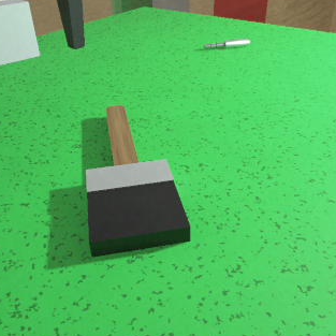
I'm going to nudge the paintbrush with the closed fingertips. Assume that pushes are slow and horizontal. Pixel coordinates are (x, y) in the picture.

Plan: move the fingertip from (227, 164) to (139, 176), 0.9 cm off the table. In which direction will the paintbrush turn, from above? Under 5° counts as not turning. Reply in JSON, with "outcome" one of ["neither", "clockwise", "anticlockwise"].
{"outcome": "clockwise"}
